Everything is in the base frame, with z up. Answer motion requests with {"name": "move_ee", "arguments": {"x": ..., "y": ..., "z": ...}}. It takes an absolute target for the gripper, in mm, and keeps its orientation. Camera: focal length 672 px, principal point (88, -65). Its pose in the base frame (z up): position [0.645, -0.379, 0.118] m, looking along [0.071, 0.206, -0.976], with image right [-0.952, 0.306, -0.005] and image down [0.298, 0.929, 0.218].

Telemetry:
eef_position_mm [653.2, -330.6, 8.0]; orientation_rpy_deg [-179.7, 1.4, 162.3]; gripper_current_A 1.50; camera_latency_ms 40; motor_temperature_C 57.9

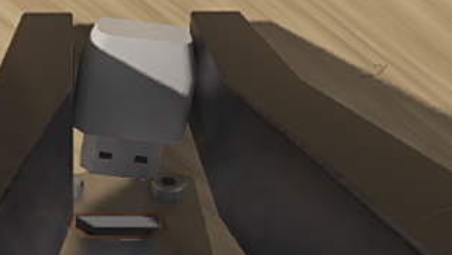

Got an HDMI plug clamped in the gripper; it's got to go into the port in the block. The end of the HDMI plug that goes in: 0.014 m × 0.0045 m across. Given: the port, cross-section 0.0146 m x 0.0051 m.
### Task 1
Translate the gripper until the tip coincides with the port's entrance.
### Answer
{"name": "move_ee", "arguments": {"x": 655.6, "y": -323.9, "z": 13.7}}
